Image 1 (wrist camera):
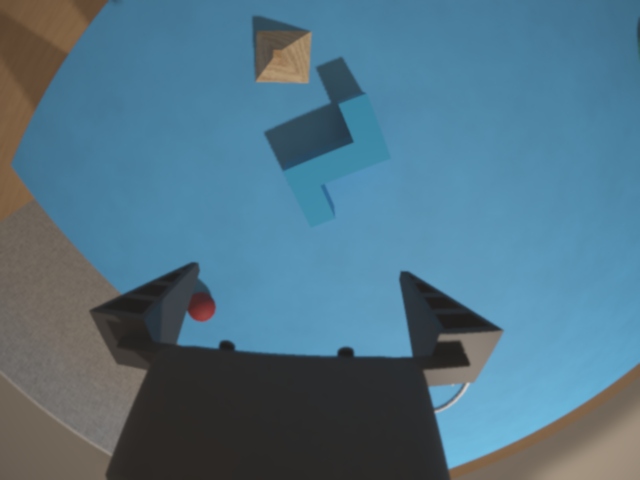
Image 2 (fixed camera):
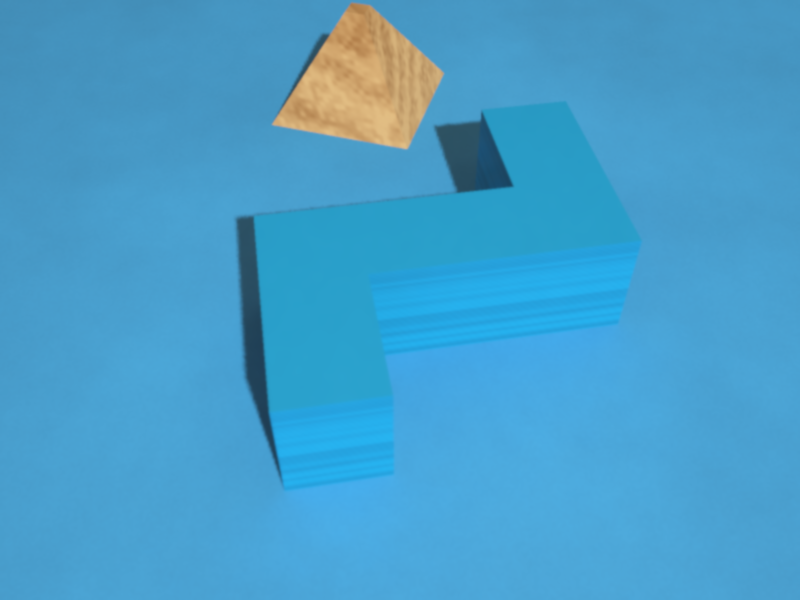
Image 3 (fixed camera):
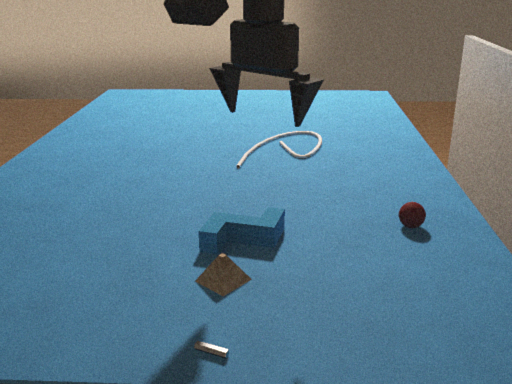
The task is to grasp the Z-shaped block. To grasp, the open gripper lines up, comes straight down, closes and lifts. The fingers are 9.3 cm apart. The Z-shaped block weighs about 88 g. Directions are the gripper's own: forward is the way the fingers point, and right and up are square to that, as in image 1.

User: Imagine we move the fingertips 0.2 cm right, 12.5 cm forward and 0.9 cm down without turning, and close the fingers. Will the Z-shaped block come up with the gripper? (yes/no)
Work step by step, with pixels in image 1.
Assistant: Open fingertips: (253, 189) and (367, 193)
Their height above the table: 3.2 cm
Way in: clear.
Between the pads: nothing. They close 0.4 cm short of it.
Answer: no

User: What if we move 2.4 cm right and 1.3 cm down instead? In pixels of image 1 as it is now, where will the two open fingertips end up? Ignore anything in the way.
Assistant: (250, 291) and (440, 296)

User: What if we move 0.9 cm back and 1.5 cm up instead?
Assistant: (187, 248) and (410, 257)

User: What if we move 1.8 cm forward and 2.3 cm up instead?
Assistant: (204, 205) and (399, 212)

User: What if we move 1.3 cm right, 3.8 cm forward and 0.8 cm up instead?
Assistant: (242, 217) and (410, 223)
